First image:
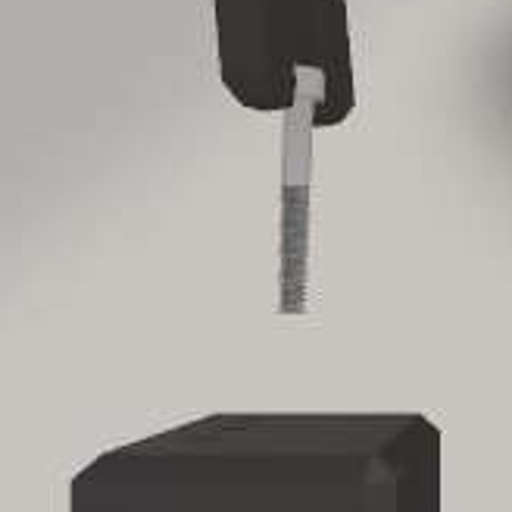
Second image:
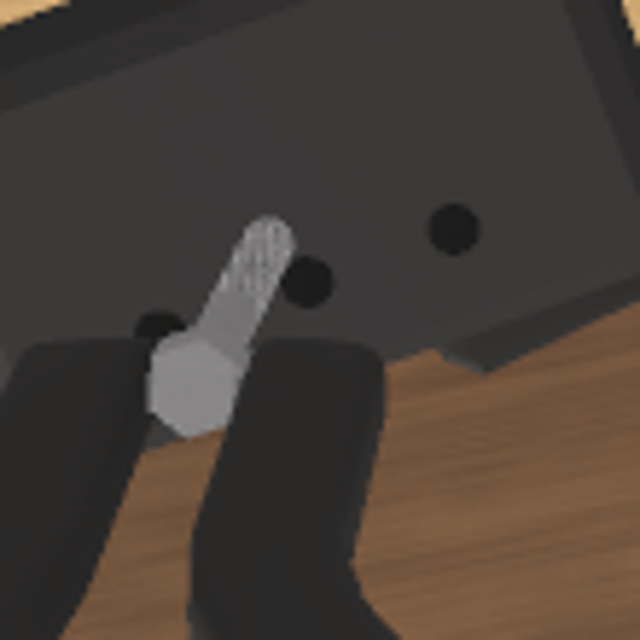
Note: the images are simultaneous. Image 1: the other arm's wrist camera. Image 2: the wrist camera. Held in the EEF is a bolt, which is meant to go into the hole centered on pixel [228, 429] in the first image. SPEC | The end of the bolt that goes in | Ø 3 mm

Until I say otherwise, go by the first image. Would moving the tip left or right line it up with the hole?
Left

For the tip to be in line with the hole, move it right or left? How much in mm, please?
6.1 mm left

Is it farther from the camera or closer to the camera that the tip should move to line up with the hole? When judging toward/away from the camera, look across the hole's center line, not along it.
Farther

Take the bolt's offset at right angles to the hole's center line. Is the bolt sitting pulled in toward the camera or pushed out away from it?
Pulled in toward the camera, 2.7 mm.

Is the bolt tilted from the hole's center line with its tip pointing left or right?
Left
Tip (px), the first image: [292, 314]
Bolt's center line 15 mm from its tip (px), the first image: [296, 157]
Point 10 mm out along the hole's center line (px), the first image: [228, 326]
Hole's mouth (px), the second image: [307, 282]
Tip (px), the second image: [269, 241]
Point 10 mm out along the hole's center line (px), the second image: [290, 339]
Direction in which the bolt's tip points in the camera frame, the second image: [0.01, -0.21, 0.98]
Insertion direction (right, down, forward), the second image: [-0.04, -0.22, 0.98]
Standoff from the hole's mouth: 11.2 mm
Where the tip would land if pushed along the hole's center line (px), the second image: [289, 182]
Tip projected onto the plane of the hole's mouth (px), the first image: [292, 431]

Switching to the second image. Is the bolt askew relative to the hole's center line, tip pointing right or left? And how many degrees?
3 degrees right

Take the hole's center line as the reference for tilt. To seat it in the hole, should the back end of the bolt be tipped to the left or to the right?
right

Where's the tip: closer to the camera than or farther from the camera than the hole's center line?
Closer
